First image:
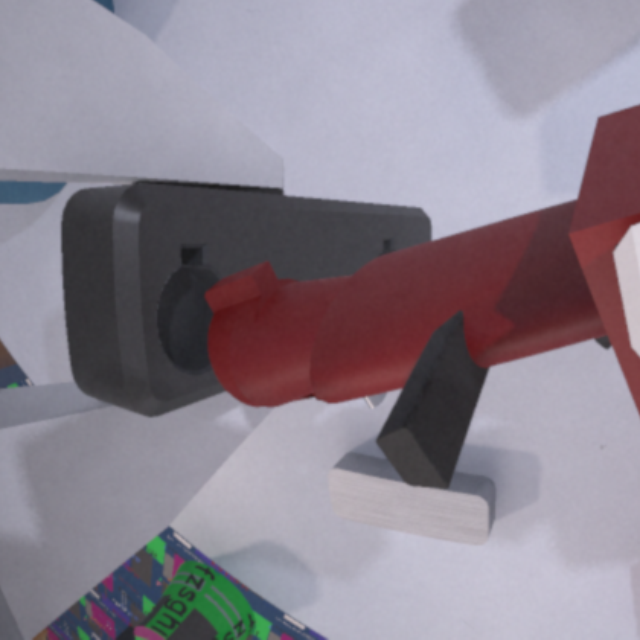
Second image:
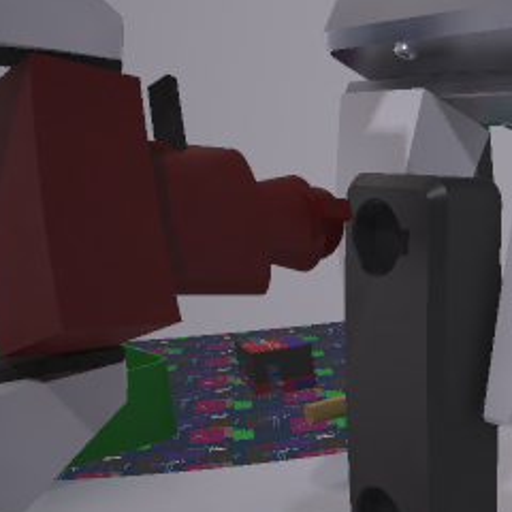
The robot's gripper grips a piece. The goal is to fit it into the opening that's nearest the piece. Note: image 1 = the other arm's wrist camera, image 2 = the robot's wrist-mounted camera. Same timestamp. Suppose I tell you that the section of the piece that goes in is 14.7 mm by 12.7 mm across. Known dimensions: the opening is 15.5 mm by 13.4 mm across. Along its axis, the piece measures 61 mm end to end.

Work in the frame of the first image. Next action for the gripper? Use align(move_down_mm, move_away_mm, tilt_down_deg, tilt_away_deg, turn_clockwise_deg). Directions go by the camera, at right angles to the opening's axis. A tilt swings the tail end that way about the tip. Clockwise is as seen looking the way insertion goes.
align(-3.1, 1.9, 15, 7, 22)
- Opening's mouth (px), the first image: (197, 318)
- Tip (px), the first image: (248, 351)
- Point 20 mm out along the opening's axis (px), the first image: (319, 332)
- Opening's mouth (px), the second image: (375, 237)
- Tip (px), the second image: (317, 223)
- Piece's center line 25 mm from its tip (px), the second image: (214, 219)
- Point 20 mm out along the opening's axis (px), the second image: (282, 241)
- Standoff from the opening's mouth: 11.3 mm
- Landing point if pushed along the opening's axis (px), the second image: (367, 222)
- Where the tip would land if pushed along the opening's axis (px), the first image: (185, 341)
